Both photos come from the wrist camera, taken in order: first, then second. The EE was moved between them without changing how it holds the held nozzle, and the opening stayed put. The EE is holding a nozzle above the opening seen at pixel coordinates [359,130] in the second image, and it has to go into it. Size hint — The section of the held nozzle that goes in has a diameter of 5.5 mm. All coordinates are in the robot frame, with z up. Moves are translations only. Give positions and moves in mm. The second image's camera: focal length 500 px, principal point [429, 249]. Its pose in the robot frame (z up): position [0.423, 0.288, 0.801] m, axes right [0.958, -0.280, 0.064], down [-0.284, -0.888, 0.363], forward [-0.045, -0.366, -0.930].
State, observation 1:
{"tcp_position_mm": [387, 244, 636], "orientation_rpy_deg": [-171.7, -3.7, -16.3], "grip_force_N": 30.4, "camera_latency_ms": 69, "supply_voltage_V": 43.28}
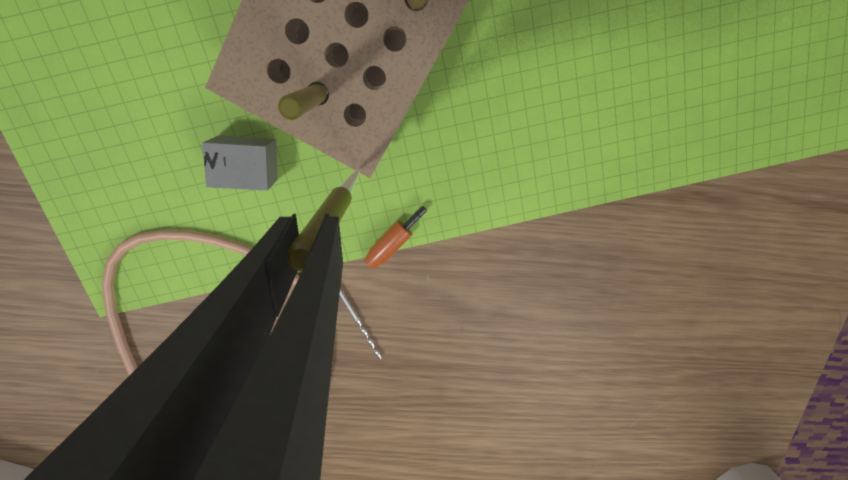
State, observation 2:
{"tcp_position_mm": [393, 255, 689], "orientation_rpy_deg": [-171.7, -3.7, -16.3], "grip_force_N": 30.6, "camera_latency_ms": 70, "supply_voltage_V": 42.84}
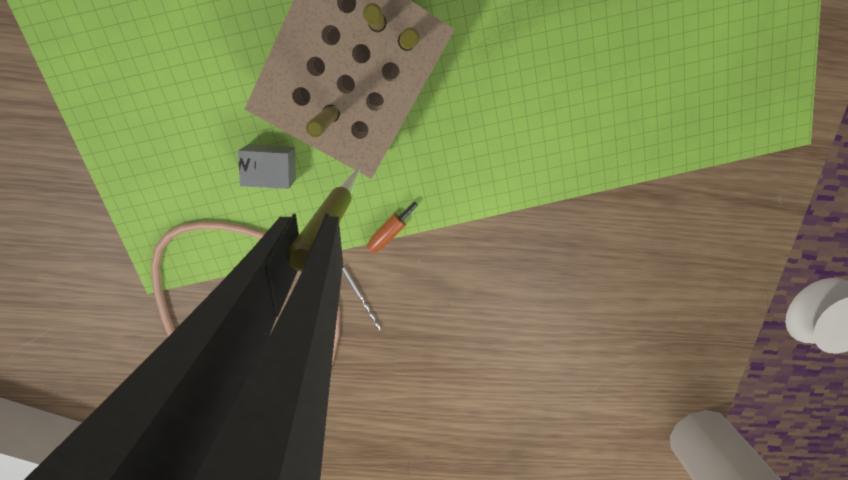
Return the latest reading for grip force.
30.6 N
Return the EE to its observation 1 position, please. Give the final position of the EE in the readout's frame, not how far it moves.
[387, 244, 636]
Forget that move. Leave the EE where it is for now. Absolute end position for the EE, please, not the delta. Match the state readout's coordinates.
[393, 255, 689]
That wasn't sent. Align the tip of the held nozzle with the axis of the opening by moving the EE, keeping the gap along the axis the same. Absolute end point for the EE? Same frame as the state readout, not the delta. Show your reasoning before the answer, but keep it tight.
Now at [393, 255, 689]
Move by [-1, 8, 0]
x: 393 - 1 = 392
y: 255 + 8 = 263
z: 689 + 0 = 689
Answer: [392, 263, 689]
